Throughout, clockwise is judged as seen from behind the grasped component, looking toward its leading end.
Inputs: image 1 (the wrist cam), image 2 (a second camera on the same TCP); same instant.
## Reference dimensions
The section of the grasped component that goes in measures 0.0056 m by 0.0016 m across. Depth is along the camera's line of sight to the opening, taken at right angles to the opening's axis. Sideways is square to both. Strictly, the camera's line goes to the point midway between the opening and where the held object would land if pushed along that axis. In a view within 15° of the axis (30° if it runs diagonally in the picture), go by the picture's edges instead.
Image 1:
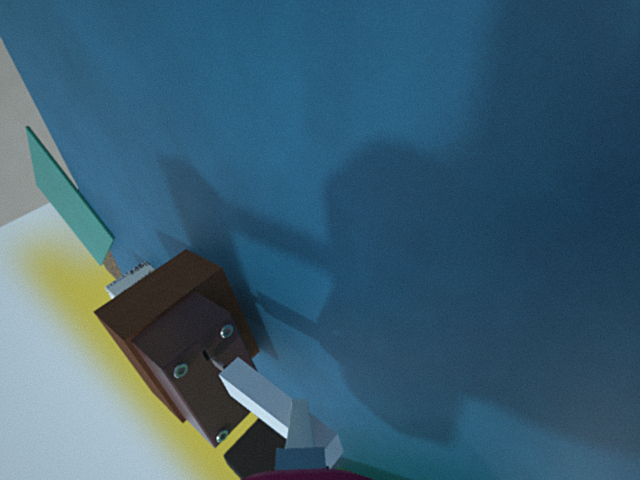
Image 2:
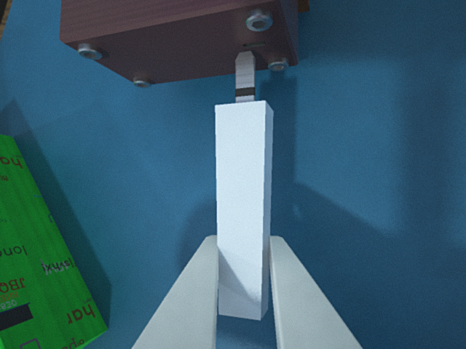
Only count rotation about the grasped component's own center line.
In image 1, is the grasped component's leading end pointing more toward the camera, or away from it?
away
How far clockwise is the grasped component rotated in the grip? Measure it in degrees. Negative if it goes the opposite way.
-19
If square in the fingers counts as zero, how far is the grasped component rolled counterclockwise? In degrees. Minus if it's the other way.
19
